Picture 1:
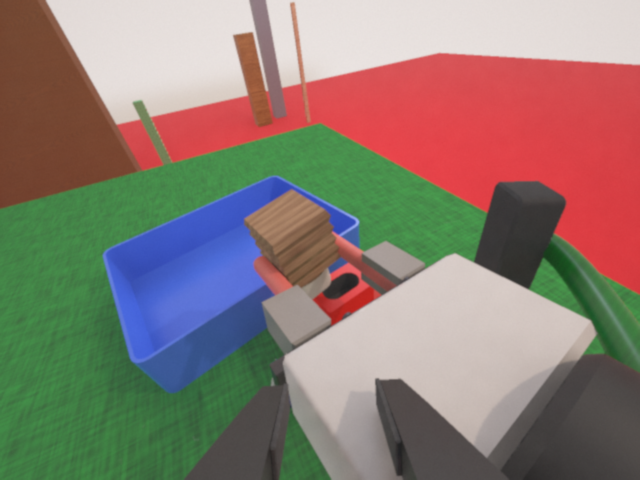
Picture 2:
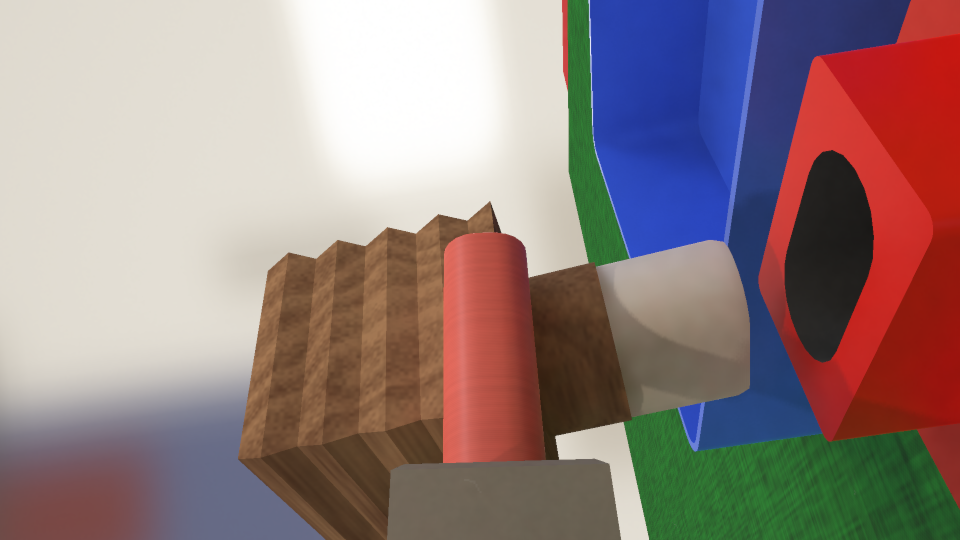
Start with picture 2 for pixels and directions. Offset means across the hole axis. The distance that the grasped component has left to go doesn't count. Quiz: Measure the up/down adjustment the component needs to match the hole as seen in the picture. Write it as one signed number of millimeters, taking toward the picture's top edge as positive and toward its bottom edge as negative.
+5.6 mm
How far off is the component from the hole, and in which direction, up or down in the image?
5.6 mm down
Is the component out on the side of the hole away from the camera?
Yes
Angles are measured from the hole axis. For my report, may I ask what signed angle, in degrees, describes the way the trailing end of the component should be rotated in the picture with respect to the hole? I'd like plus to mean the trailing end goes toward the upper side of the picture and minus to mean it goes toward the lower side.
+4°
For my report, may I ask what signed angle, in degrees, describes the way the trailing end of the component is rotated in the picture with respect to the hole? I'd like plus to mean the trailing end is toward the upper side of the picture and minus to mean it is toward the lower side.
-4°
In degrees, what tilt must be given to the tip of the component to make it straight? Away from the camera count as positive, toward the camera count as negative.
+7°
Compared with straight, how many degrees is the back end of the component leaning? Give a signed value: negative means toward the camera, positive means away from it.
+7°
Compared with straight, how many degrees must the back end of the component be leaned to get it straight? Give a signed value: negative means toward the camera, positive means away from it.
-7°
